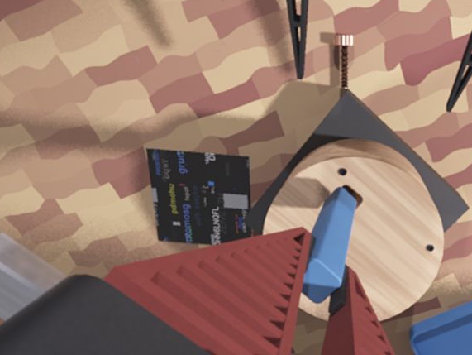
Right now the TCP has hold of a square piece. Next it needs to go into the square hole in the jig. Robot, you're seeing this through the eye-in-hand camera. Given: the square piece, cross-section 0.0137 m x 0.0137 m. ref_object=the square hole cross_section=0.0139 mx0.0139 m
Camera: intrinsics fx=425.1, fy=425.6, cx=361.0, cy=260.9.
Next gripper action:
Swing the square piece's tail end 2° right, pivoting on its leading end. Turn it 3° counterclockwise, as seen from its tail end. Move the square piece 2.9 mm right and 2.1 mm away from the camera. Then guide it straight in.
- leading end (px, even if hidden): x=340, y=202
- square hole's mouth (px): x=346, y=200
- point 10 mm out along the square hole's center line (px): x=345, y=205
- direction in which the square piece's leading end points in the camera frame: [0.05, -0.42, 0.91]
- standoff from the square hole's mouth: 11.9 mm
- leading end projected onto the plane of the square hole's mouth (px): x=341, y=196
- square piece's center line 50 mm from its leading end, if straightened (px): x=334, y=236
